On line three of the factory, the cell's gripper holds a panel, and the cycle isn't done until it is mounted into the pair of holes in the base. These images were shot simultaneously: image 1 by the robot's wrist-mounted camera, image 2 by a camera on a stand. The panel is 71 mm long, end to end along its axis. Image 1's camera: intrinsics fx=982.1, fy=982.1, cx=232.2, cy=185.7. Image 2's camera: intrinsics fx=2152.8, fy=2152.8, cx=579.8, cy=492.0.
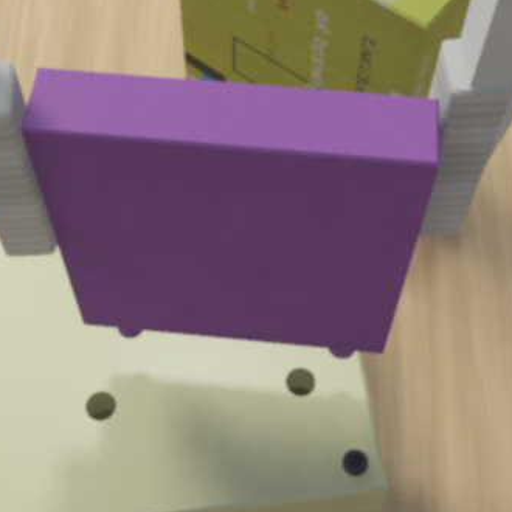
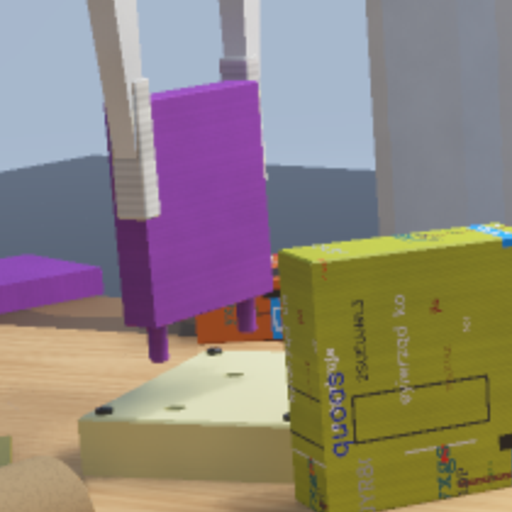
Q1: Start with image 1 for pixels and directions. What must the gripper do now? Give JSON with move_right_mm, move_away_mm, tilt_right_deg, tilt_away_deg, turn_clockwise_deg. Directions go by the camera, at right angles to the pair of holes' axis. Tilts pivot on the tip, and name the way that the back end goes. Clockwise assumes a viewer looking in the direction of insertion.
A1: {"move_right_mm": -7.3, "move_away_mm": -5.1, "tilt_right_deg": 0, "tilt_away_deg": 0, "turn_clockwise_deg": -13}
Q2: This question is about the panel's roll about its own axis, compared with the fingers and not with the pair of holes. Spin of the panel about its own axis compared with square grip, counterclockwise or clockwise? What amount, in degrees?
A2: Clockwise, 9°
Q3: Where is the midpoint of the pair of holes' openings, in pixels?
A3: (201, 393)
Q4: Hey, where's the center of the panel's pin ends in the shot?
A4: (235, 337)
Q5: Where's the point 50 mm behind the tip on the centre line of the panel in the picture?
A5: (232, 197)
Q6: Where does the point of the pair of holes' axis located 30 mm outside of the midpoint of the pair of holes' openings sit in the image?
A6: (194, 331)
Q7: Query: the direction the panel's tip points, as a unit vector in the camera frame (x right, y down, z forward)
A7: [0.01, 0.54, 0.84]
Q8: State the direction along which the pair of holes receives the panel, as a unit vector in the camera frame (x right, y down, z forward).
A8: [0.01, 0.54, 0.84]
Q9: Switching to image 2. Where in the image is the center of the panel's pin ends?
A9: (204, 346)
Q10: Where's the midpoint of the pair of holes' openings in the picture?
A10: (205, 391)
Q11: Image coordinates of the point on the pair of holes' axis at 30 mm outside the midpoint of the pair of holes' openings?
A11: (196, 287)
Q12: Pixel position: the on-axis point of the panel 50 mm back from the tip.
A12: (189, 167)
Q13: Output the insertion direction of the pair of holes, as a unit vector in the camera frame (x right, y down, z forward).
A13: [0.03, 0.96, 0.28]
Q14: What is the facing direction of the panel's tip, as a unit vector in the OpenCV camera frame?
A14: [0.03, 0.96, 0.28]
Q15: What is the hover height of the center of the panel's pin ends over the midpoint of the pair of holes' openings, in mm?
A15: 14.9 mm
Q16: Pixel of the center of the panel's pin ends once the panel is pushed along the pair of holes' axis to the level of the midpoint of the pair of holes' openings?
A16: (209, 397)
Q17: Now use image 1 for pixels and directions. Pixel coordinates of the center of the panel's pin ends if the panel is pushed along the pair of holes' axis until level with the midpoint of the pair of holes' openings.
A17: (236, 367)
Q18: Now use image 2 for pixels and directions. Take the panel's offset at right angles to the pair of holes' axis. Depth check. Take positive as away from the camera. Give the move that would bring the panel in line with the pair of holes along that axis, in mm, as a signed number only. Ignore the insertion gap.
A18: +8.8
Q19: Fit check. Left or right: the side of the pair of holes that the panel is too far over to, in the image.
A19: Right
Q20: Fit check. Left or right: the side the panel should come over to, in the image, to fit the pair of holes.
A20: Left
